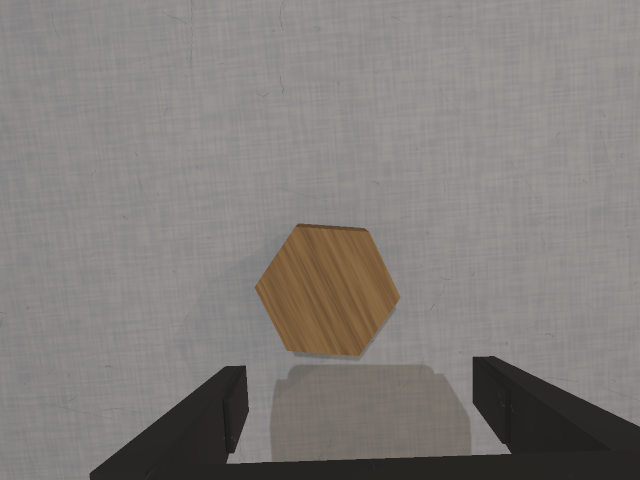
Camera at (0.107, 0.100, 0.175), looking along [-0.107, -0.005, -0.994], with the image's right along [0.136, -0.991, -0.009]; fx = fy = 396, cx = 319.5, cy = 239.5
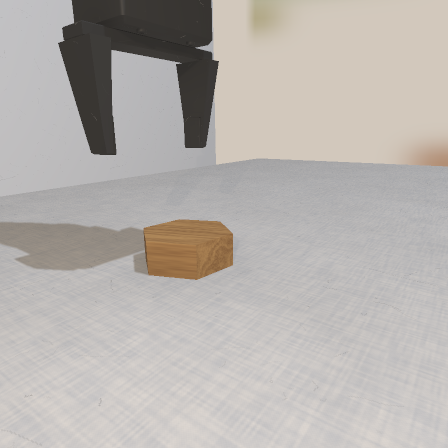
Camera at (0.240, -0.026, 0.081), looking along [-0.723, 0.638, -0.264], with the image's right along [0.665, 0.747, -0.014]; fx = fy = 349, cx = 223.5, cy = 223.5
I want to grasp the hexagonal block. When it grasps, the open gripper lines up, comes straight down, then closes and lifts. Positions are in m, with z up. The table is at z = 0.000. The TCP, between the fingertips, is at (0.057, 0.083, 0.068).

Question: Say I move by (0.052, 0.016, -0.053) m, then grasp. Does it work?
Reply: No.

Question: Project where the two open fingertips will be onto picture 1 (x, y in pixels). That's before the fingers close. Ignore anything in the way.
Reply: (248, 195) and (405, 188)

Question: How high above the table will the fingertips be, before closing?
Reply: 0.015 m

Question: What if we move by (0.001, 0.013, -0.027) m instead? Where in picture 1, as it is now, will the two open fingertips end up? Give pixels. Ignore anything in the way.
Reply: (226, 342) and (407, 335)

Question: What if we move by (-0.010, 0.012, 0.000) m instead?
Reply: (200, 416) and (422, 408)

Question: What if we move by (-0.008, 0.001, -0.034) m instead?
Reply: (260, 363) and (431, 356)

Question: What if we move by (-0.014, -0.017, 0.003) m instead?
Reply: (299, 448) and (527, 440)

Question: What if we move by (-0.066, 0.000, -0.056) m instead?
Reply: (254, 469) and (397, 464)
